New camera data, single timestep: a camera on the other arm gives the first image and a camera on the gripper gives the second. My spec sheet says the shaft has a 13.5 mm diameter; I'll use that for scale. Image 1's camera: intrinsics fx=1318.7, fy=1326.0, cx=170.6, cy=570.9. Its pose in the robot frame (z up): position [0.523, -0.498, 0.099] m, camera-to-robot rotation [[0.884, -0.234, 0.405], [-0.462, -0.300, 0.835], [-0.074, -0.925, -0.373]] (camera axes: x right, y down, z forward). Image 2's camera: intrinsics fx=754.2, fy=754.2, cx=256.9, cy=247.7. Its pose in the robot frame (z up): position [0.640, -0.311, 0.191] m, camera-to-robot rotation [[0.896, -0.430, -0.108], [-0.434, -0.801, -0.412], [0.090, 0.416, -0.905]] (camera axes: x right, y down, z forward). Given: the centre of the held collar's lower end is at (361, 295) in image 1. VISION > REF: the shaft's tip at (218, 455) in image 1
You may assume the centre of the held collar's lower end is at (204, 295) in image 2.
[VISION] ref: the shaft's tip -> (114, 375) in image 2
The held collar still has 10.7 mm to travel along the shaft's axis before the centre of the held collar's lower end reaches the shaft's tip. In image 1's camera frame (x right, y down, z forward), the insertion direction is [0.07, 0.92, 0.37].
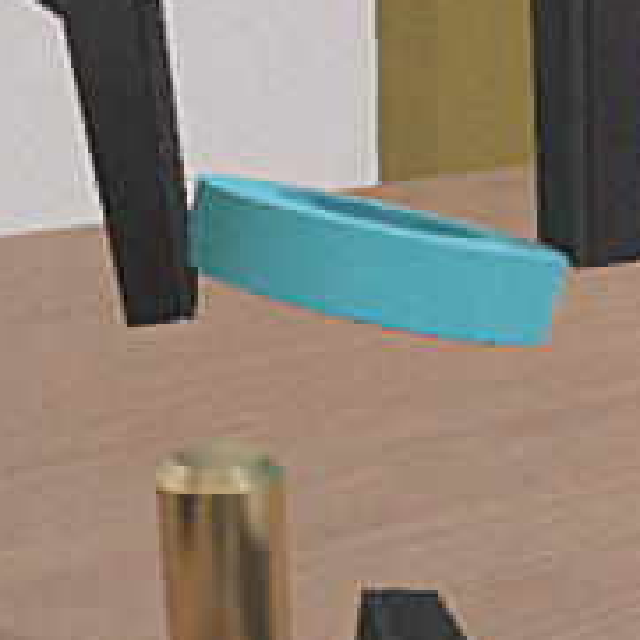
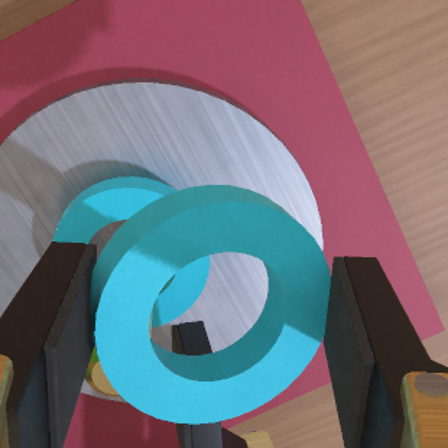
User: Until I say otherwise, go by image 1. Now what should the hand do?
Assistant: Swing the held collar's back end 15° left and 2° towards the camera, pivoting on its leading end. Move the held collar 16.2 mm left and 25.3 mm towards the camera. Then guide it straight on.
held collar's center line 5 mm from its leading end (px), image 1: (372, 251)
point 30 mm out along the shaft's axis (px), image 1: (199, 149)
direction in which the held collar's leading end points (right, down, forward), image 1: [-0.19, 0.92, 0.35]
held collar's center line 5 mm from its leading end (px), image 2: (212, 308)
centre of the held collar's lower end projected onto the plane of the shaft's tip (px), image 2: (203, 269)
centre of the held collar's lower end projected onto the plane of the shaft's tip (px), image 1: (363, 385)
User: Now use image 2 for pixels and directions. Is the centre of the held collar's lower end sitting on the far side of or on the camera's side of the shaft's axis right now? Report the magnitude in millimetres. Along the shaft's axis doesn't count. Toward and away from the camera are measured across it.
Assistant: 25.2 mm to the camera's side
